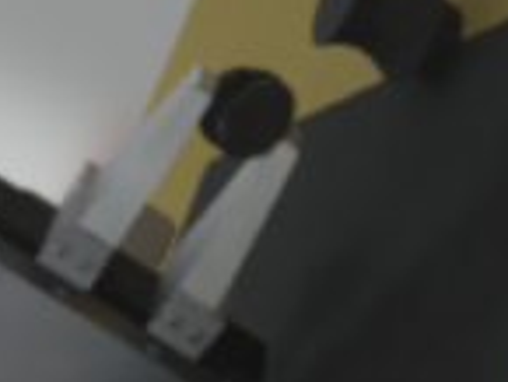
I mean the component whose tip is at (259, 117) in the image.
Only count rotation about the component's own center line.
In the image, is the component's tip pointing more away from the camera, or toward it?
toward
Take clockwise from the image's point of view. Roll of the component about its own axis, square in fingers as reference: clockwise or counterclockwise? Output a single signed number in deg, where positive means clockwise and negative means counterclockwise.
20
